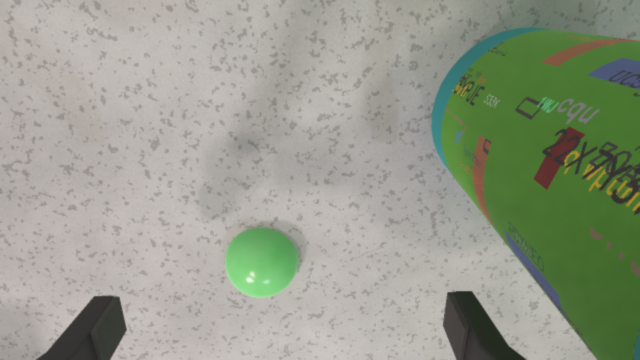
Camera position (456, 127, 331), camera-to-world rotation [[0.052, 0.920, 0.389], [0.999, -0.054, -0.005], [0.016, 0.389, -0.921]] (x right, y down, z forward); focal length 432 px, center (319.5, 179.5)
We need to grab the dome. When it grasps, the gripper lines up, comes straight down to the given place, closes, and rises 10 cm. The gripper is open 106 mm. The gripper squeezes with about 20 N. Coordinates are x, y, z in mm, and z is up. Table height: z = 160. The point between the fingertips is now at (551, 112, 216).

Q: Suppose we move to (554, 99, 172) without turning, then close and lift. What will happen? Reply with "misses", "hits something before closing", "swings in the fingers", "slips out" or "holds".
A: slips out
